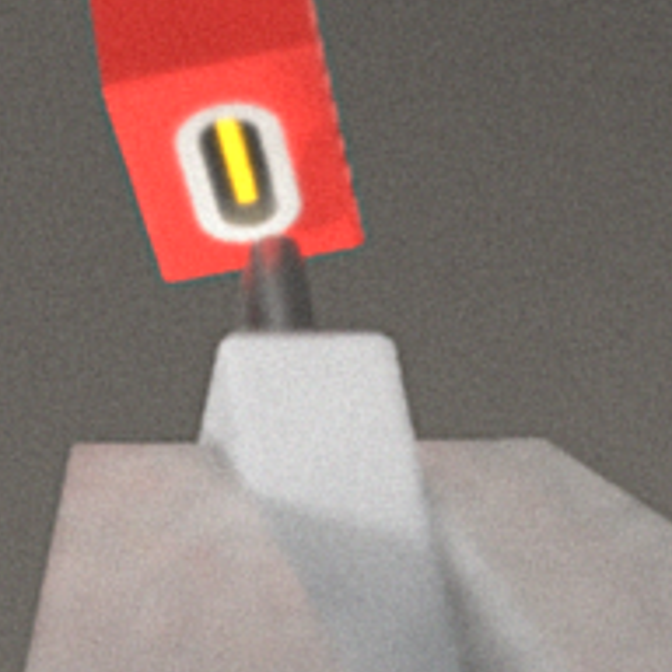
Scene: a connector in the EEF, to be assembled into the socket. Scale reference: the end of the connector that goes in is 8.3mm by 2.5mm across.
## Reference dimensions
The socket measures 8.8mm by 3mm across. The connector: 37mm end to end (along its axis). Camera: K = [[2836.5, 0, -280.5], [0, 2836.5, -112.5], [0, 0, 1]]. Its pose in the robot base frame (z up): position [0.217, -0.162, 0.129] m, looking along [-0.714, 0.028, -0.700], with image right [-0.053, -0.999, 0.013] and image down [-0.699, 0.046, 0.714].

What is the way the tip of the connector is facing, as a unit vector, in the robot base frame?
[0.00, 0.00, -1.00]
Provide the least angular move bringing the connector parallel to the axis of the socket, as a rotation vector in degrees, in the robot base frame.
[0, 0, 0]
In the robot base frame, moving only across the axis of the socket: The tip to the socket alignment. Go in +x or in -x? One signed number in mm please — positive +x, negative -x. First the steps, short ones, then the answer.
Move right ≈ -0.3 mm, along [0.19, -0.98, 0.00]
Move away from the camera ≈ -3.5 mm, along [-0.98, -0.19, 0.00]
x: -0.3 × 0.19 + -3.5 × -0.98 = 3.4 mm
Final answer: 3.4
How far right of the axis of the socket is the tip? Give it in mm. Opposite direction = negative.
0.3
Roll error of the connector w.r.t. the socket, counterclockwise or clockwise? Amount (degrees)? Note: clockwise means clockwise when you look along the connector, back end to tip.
17 deg clockwise
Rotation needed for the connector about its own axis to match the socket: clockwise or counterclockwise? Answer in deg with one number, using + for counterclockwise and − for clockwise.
17
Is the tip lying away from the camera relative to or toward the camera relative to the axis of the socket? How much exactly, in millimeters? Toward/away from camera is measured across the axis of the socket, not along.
3.5 mm away
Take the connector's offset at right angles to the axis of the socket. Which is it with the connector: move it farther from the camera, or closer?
Move it closer to the camera, 3.5 mm.
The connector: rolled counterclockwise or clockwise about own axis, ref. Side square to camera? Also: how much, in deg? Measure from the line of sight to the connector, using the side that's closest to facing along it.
14 deg clockwise
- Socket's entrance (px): [238, 173]
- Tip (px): [265, 282]
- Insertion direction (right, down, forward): [-0.01, -0.71, 0.70]
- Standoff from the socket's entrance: 4.1 mm
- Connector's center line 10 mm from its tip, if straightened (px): [297, 459]
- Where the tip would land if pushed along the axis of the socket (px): [252, 215]
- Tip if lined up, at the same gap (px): [250, 240]
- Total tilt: 0 deg
